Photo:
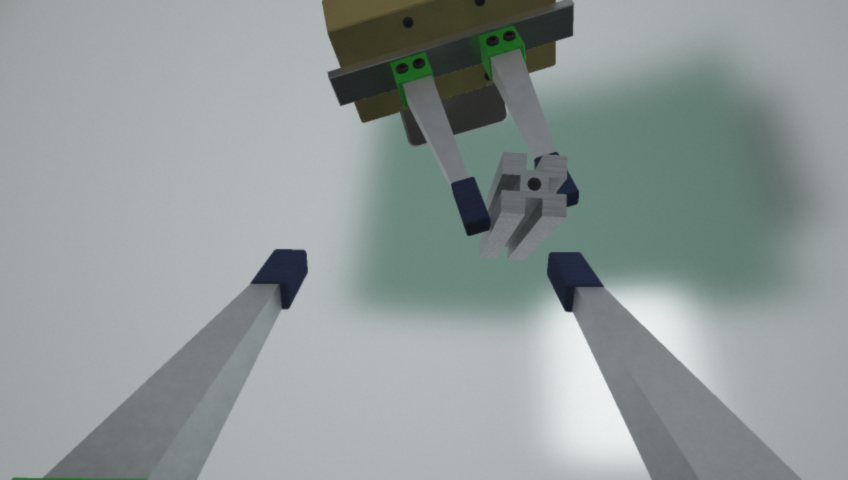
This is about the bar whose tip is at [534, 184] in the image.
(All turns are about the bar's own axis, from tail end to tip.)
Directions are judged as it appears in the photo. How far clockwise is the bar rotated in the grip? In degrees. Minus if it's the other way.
20

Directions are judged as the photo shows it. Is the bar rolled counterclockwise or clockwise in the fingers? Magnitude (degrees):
clockwise, 20 degrees

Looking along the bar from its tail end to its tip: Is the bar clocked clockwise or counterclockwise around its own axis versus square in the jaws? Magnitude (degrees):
counterclockwise, 20 degrees
